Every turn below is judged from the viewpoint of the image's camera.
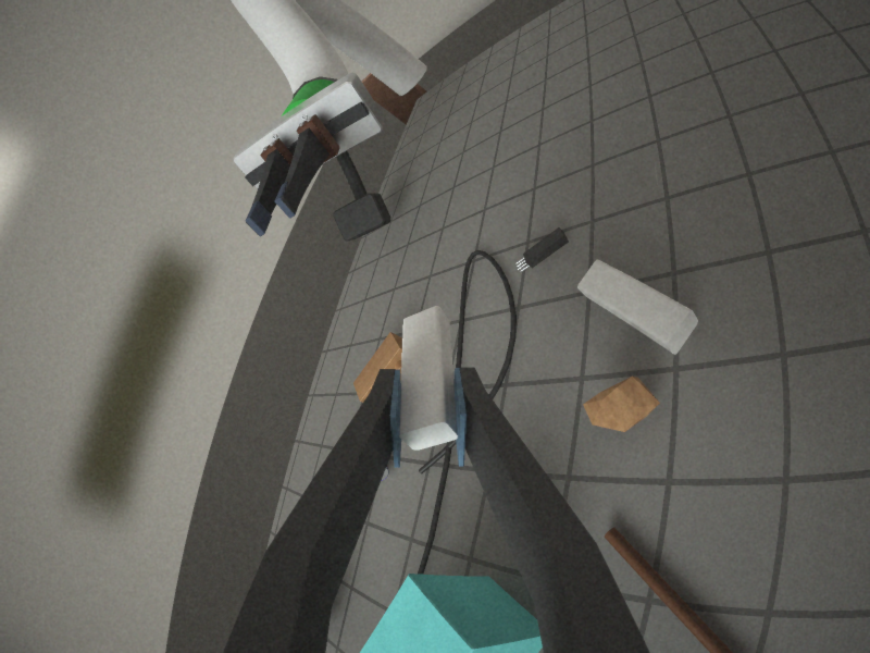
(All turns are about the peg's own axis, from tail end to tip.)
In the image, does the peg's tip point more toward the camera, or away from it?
away
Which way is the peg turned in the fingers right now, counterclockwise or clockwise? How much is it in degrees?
counterclockwise, 26.6°
